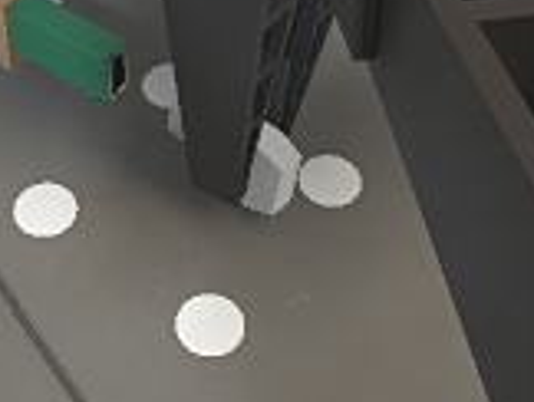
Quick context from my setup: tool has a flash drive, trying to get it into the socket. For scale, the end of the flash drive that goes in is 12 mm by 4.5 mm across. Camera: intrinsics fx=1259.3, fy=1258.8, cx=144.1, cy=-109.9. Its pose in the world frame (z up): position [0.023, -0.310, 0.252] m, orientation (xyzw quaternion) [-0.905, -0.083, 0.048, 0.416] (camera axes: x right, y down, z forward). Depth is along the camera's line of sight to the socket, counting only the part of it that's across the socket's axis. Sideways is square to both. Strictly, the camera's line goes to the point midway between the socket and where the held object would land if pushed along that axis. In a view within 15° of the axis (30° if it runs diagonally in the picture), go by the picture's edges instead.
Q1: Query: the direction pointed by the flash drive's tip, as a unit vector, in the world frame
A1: [-0.84, 0.54, 0.00]

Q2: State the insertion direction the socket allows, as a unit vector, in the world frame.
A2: [-0.90, 0.43, 0.00]

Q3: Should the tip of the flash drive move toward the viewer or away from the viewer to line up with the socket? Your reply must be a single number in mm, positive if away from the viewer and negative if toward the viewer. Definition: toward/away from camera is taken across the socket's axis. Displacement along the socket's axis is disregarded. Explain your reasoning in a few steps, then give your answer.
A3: Tip at (175, 106), socket at (118, 73)
Gap along the axis ≈ 17.6 mm
Pushed straight in, it lands at (117, 73)
Its miss has a component of 0.1 px toward the viewer
Scale that way ≈ 1.69 px/mm
Offset = 0.1 / 1.69 = 0.1 mm
So: 0.1

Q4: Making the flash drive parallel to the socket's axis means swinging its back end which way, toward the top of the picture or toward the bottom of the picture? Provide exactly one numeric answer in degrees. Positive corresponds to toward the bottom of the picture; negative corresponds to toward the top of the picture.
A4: -6

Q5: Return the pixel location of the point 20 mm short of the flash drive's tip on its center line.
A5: (238, 151)

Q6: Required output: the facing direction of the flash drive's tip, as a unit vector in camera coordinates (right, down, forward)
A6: [-0.73, -0.44, 0.53]

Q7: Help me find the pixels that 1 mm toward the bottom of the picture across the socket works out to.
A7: 4.1

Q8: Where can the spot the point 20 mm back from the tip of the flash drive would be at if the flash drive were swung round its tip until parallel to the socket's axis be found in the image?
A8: (244, 145)
